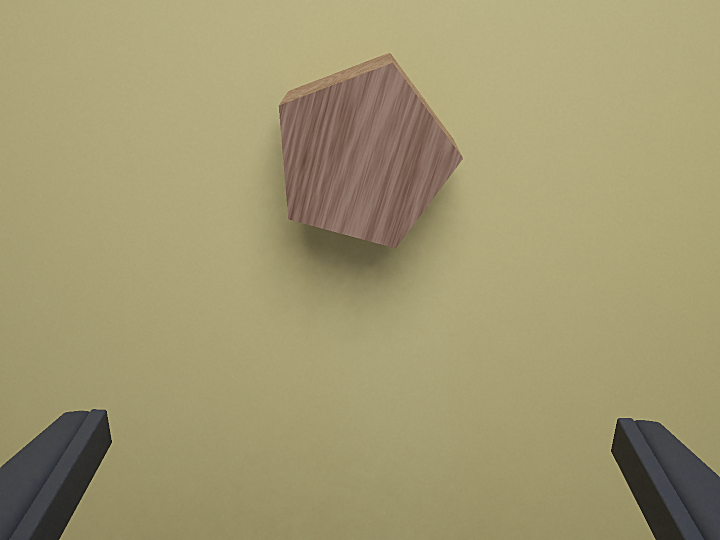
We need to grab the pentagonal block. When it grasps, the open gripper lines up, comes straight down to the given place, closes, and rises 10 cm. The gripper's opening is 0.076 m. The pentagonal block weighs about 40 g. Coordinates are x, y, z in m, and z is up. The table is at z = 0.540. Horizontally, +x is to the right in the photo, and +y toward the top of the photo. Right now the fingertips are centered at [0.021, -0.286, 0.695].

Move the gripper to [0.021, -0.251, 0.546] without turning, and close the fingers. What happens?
It slips out as the fingers close.

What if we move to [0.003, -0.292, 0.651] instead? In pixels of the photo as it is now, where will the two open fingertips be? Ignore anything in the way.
[104, 320] and [457, 326]
